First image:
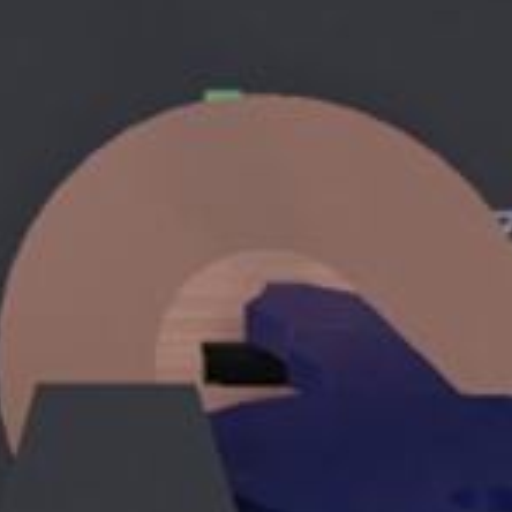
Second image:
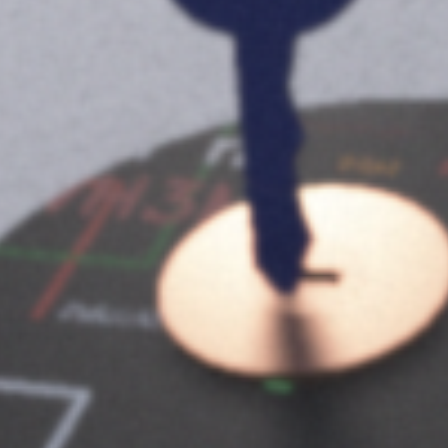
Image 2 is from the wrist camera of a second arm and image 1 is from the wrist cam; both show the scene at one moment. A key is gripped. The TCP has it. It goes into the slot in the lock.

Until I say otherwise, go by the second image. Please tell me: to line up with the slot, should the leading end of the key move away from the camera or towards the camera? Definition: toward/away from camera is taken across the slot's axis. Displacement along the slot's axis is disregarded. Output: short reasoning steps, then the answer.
Tip at (288, 291), slot at (307, 275)
Gap along the axis ≈ 0.5 mm
Pushed straight in, it lands at (289, 295)
Its miss has a component of 17.0 px towards the camera
Scale that way ≈ 5.68 px/mm
Offset = 17.0 / 5.68 = 3.0 mm
Final answer: away
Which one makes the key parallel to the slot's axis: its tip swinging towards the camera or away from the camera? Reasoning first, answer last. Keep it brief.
If it were straight, the key would be seen about 52° from end-on
It's seen about 71° from end-on
Its tail end leans 71 - 52 = 19° away from the camera, so its tip points towards the camera
Final answer: away
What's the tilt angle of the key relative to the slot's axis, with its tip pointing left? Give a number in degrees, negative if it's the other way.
+4
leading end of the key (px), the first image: (284, 299)
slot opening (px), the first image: (270, 363)
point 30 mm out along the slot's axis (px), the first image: (347, 302)
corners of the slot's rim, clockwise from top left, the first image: (201, 340), (338, 340), (340, 387), (202, 386)
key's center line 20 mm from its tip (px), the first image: (359, 382)
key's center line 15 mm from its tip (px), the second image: (277, 157)
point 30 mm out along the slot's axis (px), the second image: (269, 41)
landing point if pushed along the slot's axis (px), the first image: (283, 300)
